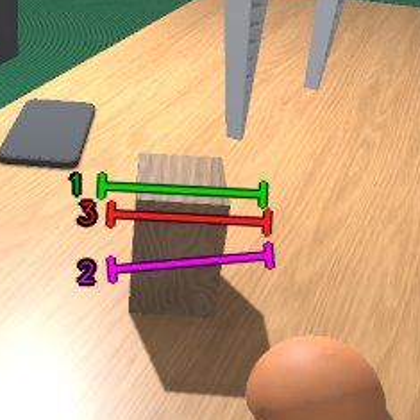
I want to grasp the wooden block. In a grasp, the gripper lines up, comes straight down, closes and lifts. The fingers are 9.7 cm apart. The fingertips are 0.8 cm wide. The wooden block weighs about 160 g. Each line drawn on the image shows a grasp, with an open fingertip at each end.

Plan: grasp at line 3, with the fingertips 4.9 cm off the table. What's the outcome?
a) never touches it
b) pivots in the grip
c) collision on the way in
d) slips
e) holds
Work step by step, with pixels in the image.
Open fingertips: [111, 214] and [267, 222]
Way in: clear.
The fingers overlap it by 2.9 cm from their tips.
Width at the pads: 5.2 cm
Once gripped, the pads press on it head-on.
Weight: about 160 g
Center of mass: [175, 233], 0.2 cm horizontally from the middle of where it's gripped
The pads can hold that.
Answer: e
